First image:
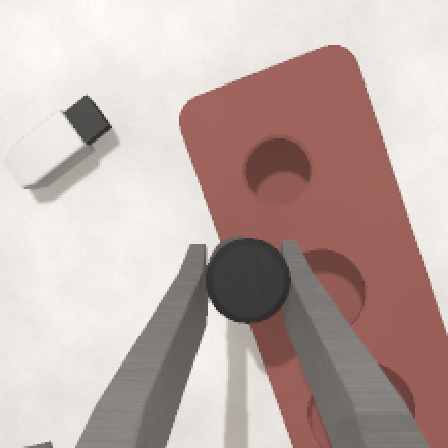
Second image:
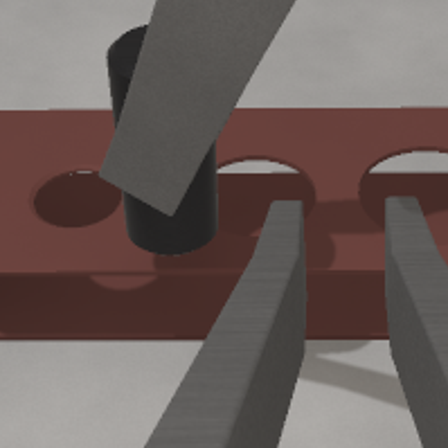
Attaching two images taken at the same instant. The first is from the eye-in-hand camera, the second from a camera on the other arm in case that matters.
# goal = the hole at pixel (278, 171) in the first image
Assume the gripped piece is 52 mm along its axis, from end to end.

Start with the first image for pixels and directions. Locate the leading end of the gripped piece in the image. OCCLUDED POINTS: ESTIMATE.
[239, 268]
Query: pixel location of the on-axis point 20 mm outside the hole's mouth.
[281, 164]
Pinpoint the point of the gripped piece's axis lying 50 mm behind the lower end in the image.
[248, 281]
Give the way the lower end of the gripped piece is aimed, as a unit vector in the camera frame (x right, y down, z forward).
[0.02, -0.10, 0.99]
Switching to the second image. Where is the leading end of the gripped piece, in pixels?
[173, 230]
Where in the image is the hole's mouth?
[77, 195]
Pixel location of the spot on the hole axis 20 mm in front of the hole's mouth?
[66, 137]
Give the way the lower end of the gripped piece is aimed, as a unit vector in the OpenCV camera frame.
[0.00, 0.73, 0.68]
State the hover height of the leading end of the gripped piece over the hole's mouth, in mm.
10.1 mm
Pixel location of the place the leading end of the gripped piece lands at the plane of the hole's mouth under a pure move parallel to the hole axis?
[176, 259]
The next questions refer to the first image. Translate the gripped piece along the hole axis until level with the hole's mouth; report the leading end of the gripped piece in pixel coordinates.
[239, 266]
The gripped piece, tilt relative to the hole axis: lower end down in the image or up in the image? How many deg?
0°
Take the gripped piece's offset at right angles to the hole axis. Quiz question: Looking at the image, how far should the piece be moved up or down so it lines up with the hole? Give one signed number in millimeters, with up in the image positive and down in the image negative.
+35.5 mm
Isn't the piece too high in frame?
No
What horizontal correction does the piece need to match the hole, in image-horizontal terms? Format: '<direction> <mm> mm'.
right 14.0 mm
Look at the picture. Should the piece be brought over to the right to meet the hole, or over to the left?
right
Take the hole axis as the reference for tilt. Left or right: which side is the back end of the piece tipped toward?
Right
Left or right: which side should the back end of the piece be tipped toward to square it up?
Left
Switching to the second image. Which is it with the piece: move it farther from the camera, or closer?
Move it farther from the camera, 30.4 mm.
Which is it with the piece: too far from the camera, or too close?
Too close to the camera, 30.4 mm.
